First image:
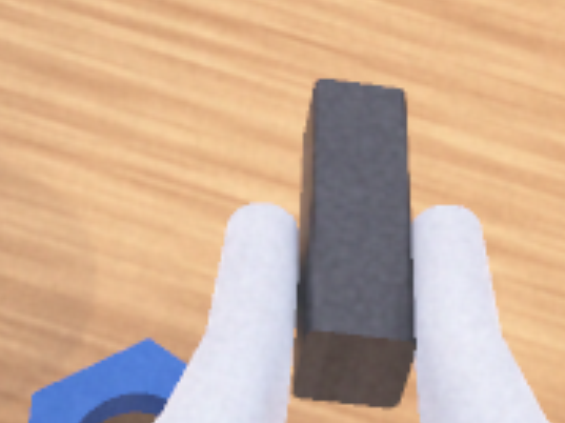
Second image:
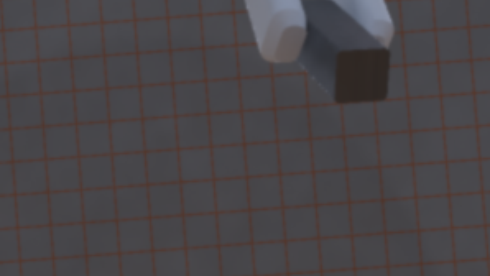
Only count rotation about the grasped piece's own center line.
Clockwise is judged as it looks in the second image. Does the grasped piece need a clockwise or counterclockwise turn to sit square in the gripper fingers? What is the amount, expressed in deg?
10 deg clockwise
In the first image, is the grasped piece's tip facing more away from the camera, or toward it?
away
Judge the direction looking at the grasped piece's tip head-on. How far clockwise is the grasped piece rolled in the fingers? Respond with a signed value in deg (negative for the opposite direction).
-10
